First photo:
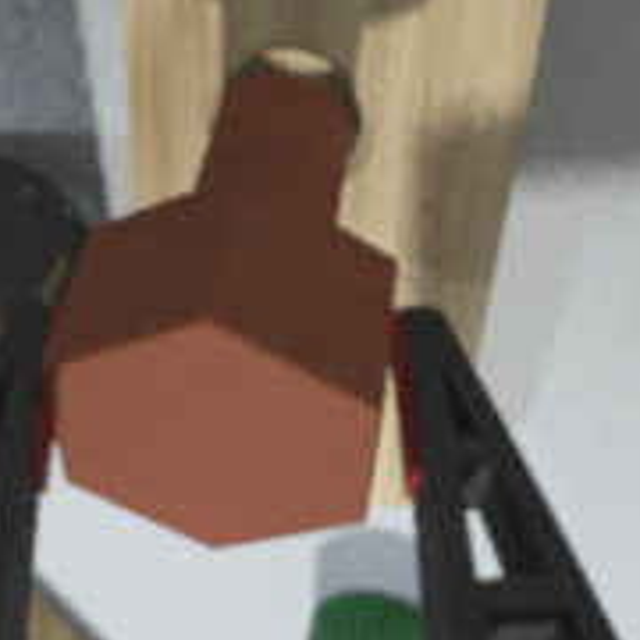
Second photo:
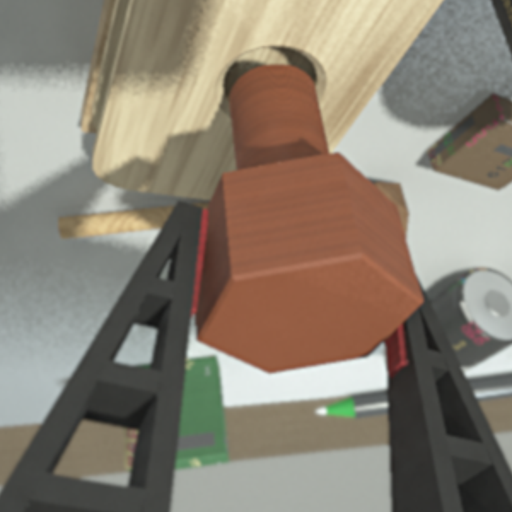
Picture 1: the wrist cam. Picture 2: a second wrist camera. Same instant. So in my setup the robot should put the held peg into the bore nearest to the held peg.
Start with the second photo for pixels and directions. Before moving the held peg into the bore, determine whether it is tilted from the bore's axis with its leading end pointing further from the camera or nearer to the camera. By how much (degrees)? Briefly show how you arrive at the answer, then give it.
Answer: If it were straight, the held peg would be seen about 48° from end-on
It's seen about 40° from end-on
Its back end leans 48 - 40 = 8° nearer to the camera, so its leading end points further from the camera
Final answer: further, 8°
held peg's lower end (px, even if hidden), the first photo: (283, 126)
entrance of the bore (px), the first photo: (287, 122)
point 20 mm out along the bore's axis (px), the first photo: (253, 207)
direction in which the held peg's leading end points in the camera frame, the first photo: [0.18, -0.75, 0.64]
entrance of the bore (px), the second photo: (271, 89)
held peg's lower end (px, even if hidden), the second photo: (272, 96)
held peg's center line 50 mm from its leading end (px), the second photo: (309, 321)
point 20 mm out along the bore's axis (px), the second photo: (284, 174)
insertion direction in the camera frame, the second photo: [-0.13, -0.89, 0.43]
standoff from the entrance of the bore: 1.6 mm
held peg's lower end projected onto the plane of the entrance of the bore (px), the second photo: (271, 90)
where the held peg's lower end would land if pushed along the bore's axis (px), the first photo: (285, 120)
